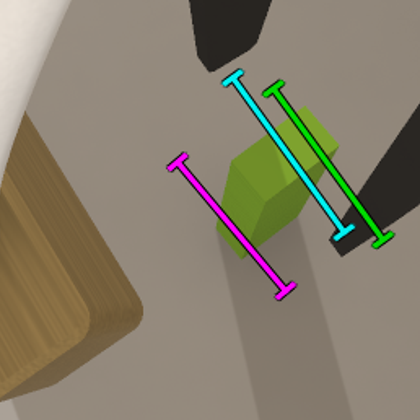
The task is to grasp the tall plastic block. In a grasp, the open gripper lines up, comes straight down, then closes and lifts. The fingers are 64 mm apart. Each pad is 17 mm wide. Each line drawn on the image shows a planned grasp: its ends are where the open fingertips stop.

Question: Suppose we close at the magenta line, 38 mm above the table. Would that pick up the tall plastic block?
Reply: Yes.
